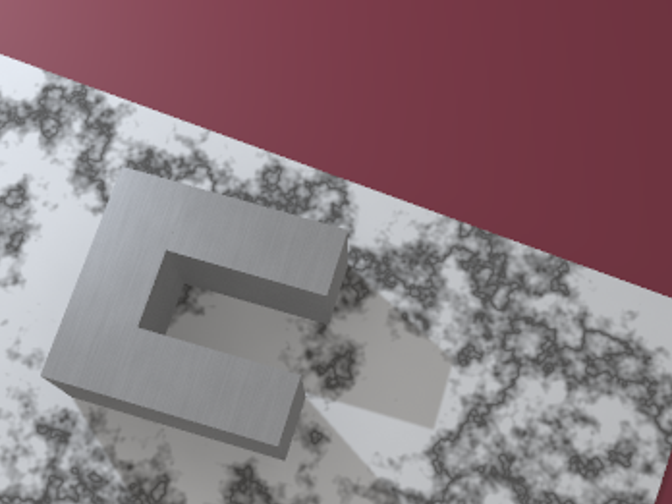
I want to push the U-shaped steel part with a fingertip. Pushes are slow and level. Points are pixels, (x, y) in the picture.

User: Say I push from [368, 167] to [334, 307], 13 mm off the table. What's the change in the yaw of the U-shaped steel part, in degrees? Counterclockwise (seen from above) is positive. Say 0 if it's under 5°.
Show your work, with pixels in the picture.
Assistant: In the picture, it goes mostly down.
The center of mass is at [193, 313].
The push's line passes right of the center of mass.
Pushing down, right of the center of mass, turns it clockwise.
Answer: -31
